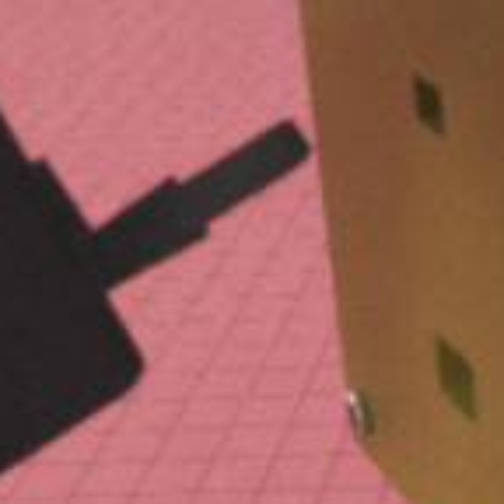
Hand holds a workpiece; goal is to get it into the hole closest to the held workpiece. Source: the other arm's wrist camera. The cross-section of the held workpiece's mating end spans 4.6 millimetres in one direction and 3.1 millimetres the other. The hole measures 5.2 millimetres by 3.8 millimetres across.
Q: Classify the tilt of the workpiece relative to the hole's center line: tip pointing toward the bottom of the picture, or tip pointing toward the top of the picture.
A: Up
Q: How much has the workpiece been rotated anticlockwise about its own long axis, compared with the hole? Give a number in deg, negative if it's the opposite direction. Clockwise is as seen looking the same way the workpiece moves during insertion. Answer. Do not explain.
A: 30
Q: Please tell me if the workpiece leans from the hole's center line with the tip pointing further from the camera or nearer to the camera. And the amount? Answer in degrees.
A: Nearer, 8°
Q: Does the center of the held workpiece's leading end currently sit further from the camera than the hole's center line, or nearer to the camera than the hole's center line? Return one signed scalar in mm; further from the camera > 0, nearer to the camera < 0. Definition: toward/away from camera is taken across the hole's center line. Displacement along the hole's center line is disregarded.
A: -0.2
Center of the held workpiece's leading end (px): [301, 137]
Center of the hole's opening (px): [428, 105]
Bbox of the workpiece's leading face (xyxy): [289, 117, 313, 157]
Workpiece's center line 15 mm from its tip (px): [109, 256]
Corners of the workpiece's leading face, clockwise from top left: [292, 117], [313, 149], [309, 157], [289, 126]
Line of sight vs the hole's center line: 70°
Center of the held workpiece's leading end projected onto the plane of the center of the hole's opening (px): [429, 107]
